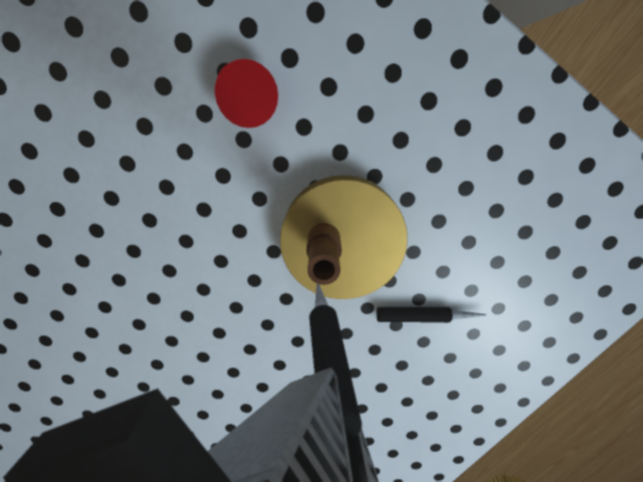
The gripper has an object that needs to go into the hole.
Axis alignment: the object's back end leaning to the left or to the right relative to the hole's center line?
right
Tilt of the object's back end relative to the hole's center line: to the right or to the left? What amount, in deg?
5° right
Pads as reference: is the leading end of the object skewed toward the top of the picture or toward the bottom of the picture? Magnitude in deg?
3° up
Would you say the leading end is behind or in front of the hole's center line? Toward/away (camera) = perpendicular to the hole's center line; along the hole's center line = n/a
behind
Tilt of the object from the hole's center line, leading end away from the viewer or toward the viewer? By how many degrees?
1° toward
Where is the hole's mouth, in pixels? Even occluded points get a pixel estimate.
(323, 270)
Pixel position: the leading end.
(318, 285)
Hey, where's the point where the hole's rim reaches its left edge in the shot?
(312, 269)
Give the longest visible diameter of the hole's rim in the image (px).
23
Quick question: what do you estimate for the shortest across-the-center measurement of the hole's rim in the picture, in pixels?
20
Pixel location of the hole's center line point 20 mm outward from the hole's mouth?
(323, 287)
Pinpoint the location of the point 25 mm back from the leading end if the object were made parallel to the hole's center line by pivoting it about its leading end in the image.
(316, 312)
